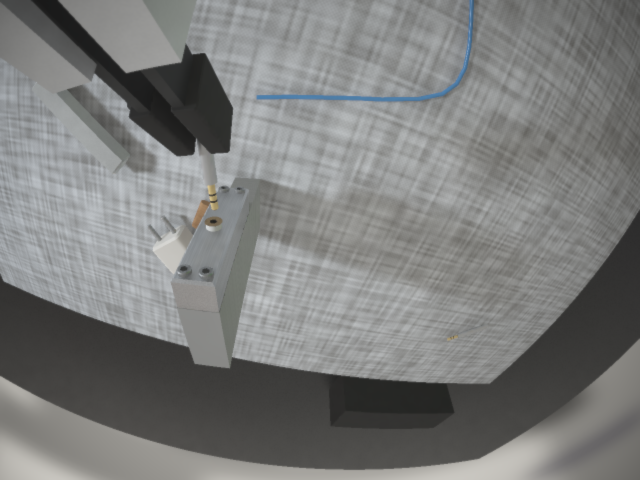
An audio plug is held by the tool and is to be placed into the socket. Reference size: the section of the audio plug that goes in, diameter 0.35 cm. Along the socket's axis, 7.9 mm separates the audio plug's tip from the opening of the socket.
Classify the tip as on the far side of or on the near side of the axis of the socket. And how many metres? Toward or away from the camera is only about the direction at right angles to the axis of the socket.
near side, 0.0016 m

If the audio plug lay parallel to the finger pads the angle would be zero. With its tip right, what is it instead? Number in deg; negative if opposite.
0

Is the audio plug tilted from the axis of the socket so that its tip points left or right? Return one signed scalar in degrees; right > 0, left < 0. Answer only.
+5

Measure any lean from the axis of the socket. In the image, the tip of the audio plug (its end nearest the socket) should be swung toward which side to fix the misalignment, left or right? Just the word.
left

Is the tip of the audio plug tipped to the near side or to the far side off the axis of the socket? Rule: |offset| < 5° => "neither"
neither
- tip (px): (215, 209)
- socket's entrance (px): (213, 221)
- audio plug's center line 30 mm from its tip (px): (205, 149)
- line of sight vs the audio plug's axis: 62°
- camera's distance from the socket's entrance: 16.0 cm
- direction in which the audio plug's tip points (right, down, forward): [-0.01, 0.82, 0.57]
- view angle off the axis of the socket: 58°
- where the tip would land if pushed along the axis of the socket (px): (216, 222)
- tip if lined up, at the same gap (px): (212, 207)
